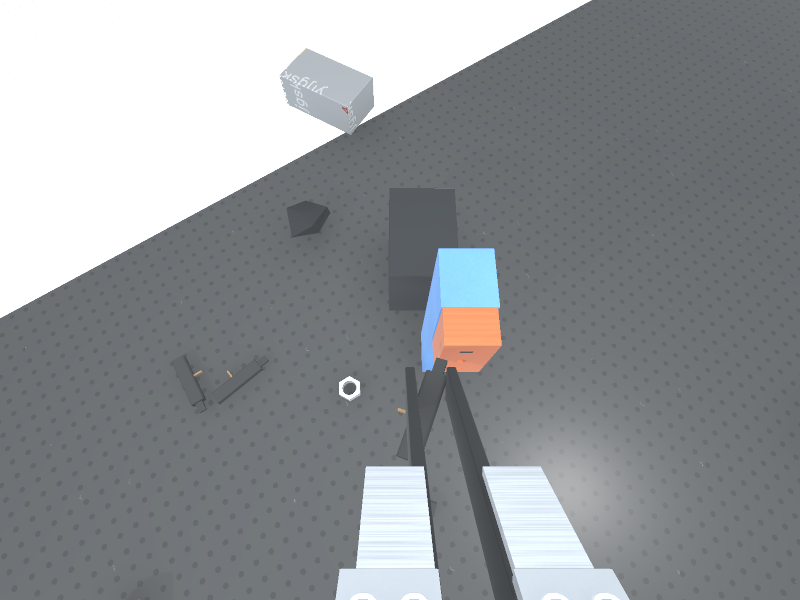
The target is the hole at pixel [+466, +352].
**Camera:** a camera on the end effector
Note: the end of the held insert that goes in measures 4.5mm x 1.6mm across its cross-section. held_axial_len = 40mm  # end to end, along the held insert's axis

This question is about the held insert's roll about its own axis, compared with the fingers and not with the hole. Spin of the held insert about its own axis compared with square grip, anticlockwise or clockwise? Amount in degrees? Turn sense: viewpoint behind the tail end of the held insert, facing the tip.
Unclear from this view: somewhere between 7° clockwise and 33° anticlockwise. I'd look again from closer, or from another side.
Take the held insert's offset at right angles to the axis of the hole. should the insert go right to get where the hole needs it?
yes
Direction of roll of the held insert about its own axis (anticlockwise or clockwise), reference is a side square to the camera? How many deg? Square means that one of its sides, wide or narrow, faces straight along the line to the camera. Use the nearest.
Hard to tell from this view: somewhere between 3° clockwise and 38° anticlockwise. I'd look again from closer, or from another side.
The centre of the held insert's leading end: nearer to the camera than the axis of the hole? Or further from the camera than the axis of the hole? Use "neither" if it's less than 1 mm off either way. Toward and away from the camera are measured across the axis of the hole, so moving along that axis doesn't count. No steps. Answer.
nearer
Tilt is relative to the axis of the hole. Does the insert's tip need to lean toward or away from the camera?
It needs to lean toward the camera.
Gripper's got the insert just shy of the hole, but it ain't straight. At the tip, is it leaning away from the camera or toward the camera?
Away
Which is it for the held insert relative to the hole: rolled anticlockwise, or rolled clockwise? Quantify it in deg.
Unclear from this view: probably between 21° clockwise and 19° anticlockwise. I'd look again from closer, or from another side.
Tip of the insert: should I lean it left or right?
Left.
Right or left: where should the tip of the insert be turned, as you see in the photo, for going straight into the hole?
left
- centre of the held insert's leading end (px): x=442, y=359
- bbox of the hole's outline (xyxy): [459, 351, 473, 353]
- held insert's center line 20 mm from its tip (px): x=425, y=407
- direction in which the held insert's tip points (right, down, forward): [0.35, -0.86, 0.37]
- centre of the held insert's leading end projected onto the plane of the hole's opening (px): x=441, y=349
